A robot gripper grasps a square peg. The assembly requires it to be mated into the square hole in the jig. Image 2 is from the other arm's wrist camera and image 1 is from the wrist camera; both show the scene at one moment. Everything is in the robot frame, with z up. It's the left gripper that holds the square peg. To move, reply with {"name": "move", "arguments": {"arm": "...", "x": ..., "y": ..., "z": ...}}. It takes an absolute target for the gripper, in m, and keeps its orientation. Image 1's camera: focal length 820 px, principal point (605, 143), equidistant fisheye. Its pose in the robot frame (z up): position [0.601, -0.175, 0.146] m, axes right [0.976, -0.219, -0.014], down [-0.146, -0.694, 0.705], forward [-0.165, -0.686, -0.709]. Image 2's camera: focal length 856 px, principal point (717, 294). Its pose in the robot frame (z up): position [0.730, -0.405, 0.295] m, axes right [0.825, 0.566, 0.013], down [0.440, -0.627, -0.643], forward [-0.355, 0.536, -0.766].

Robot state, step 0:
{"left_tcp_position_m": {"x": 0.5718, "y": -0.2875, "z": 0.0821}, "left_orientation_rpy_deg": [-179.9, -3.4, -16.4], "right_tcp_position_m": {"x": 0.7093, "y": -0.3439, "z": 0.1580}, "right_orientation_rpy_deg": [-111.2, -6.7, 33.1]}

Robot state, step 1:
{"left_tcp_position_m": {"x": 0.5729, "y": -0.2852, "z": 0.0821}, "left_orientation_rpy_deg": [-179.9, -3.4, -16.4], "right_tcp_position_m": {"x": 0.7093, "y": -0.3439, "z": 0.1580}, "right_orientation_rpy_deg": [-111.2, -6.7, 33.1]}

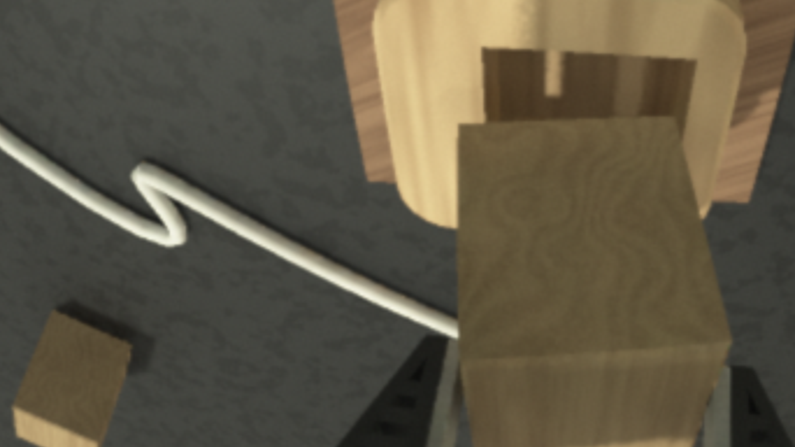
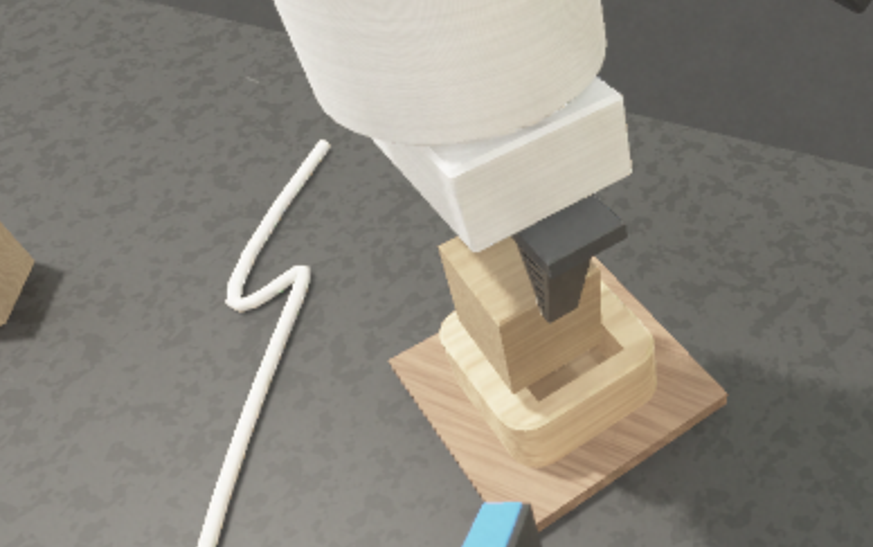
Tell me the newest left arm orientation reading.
[-179.9, -3.4, -16.4]
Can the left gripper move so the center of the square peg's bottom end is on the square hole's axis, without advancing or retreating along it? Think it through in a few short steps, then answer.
Now at {"x": 0.5729, "y": -0.2852, "z": 0.0821}
Move by {"x": 0.0051, "y": 0.0059, "z": 0.0000}
x: 0.5729 + 0.0051 = 0.5780
y: -0.2852 + 0.0059 = -0.2793
z: 0.0821 + 0.0000 = 0.0821
Final answer: {"name": "move", "arguments": {"arm": "left", "x": 0.5780, "y": -0.2793, "z": 0.0821}}
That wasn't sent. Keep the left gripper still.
{"name": "move", "arguments": {"arm": "left", "x": 0.5729, "y": -0.2852, "z": 0.0821}}
